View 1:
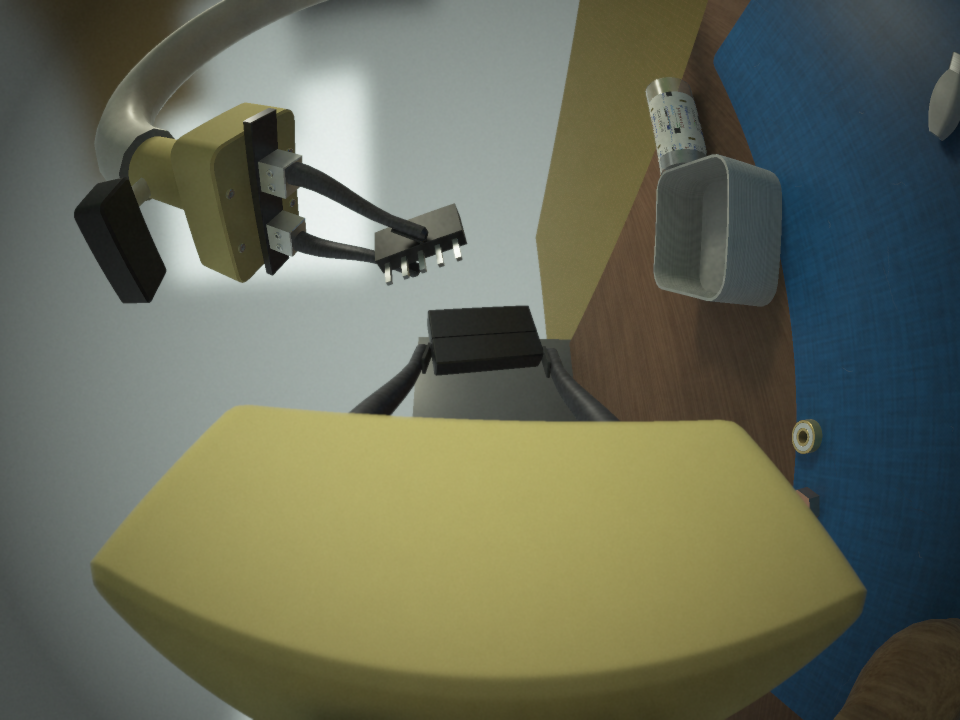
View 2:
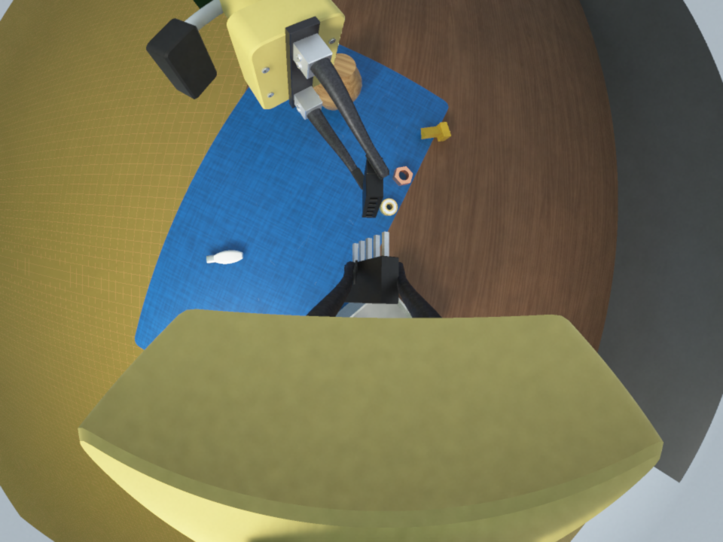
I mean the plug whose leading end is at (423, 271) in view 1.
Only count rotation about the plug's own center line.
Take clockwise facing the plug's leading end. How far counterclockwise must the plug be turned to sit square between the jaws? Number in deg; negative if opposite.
-29

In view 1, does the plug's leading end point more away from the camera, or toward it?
toward
